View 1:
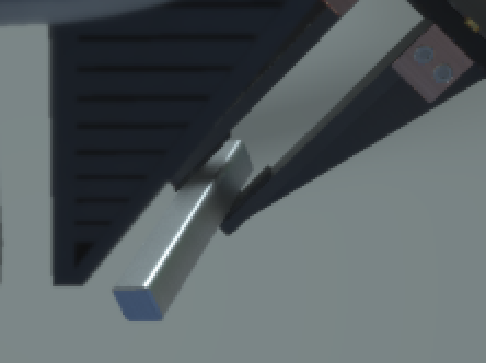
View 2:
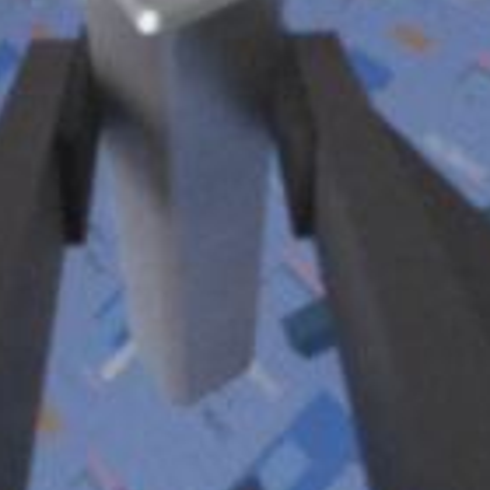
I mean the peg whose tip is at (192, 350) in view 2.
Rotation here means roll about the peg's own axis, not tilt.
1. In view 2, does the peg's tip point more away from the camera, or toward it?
Away
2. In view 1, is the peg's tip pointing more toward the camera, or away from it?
Toward
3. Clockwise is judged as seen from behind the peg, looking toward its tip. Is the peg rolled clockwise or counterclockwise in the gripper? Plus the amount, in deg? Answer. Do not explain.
Counterclockwise, 30°
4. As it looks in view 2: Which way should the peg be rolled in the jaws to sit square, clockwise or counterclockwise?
Clockwise
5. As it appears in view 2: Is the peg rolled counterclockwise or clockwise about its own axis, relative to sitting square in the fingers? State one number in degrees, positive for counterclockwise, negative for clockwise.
30
